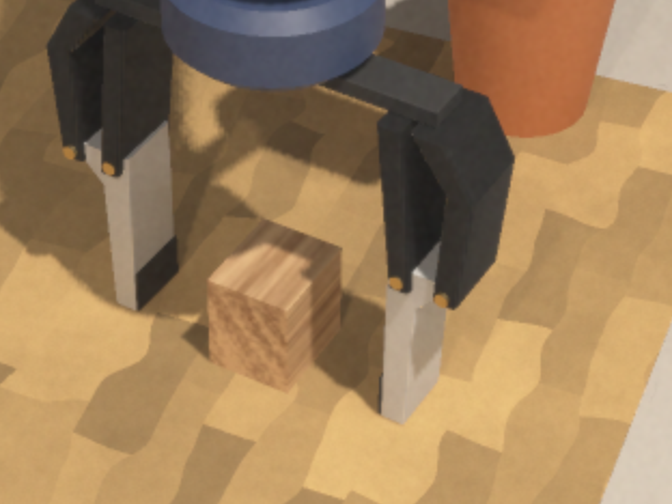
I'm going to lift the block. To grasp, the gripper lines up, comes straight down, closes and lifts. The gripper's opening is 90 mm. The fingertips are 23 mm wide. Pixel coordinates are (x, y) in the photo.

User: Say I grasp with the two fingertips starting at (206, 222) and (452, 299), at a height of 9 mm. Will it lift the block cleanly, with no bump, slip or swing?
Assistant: No.
